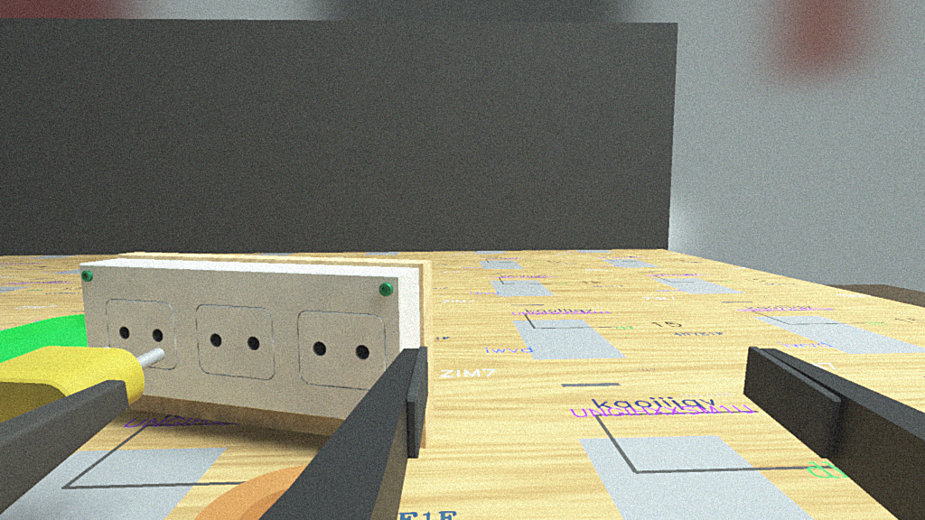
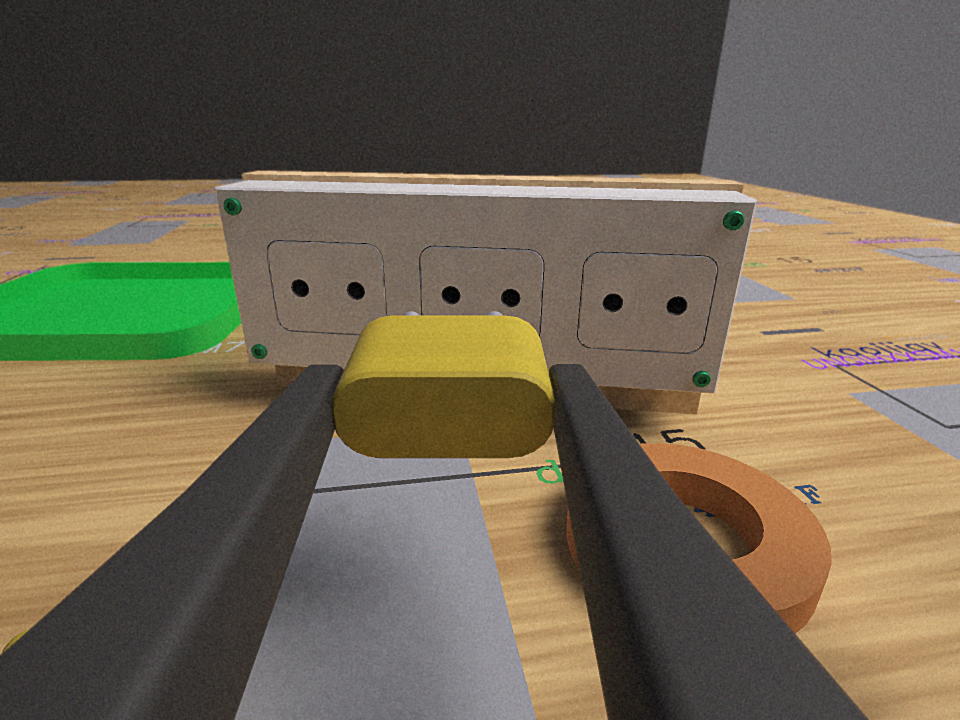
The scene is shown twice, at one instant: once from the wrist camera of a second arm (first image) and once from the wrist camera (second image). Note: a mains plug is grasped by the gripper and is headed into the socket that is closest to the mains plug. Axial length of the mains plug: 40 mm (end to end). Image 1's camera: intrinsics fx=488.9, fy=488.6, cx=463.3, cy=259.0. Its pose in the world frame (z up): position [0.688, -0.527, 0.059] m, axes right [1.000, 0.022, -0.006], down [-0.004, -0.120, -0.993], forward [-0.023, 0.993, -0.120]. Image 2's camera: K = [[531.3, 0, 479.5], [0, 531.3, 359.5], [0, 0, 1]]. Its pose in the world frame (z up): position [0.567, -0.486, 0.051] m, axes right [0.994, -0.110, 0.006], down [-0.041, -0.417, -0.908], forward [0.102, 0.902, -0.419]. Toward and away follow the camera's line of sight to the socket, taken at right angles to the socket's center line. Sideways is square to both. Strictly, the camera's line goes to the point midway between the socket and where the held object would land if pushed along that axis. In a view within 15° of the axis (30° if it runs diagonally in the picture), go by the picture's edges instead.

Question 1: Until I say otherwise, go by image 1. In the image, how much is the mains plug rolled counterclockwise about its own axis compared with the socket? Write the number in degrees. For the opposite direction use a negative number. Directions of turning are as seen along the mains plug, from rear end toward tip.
0
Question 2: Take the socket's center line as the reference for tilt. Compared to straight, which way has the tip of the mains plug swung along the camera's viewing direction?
Away from the camera
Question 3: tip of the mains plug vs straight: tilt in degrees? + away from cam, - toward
+6°
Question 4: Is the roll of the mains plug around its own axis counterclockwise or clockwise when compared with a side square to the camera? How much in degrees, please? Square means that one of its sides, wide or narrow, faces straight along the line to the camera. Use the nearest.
24° clockwise
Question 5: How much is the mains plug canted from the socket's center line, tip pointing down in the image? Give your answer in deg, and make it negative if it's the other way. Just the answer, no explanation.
-6
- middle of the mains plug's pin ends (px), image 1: (134, 352)
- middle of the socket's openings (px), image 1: (234, 341)
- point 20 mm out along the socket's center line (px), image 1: (197, 356)
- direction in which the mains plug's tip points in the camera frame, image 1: [0.13, -0.19, 0.97]
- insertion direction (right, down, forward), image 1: [0.26, -0.12, 0.96]
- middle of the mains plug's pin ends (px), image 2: (453, 319)
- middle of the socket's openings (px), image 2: (480, 296)
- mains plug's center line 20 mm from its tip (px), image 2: (449, 360)
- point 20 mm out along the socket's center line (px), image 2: (471, 318)
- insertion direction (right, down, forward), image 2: [0.13, -0.41, 0.90]
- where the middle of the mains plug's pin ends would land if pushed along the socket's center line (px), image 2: (479, 267)
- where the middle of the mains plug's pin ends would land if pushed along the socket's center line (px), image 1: (232, 320)
